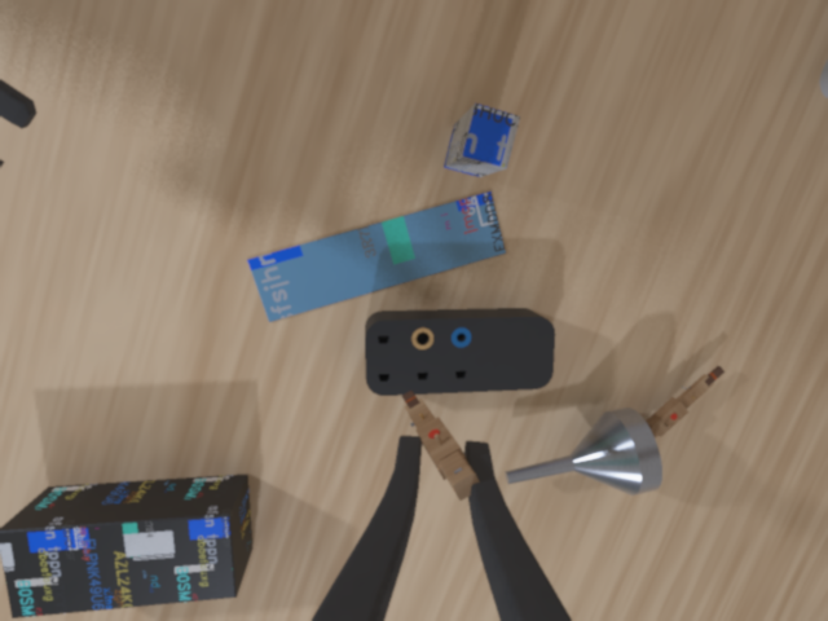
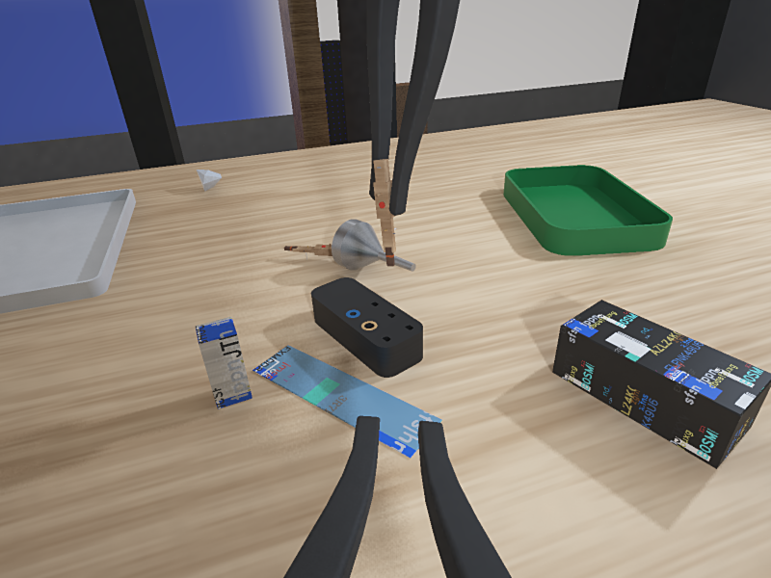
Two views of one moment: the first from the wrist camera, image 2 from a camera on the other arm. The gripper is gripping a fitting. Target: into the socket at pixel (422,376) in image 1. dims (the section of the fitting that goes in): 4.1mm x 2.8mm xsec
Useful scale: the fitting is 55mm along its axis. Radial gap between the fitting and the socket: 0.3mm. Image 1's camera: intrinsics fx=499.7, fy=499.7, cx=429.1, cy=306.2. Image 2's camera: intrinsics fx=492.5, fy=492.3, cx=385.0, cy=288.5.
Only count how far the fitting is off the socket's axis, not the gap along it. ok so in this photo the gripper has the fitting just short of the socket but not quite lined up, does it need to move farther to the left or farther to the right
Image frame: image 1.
farther to the right

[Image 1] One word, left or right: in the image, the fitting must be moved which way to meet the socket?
right

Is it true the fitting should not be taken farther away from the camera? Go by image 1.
No

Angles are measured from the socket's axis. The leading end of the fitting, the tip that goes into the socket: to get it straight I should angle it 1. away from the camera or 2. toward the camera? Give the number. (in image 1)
1

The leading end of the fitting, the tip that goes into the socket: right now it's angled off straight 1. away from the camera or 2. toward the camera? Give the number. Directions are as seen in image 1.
2

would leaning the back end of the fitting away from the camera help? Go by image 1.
no

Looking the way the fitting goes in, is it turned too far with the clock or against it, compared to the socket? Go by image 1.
Against it

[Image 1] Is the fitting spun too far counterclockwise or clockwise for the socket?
Counterclockwise

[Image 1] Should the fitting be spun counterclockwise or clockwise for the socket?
Clockwise

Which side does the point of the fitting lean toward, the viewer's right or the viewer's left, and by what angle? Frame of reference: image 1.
The viewer's left, 9°

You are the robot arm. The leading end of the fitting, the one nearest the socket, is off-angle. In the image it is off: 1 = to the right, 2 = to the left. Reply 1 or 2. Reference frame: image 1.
2
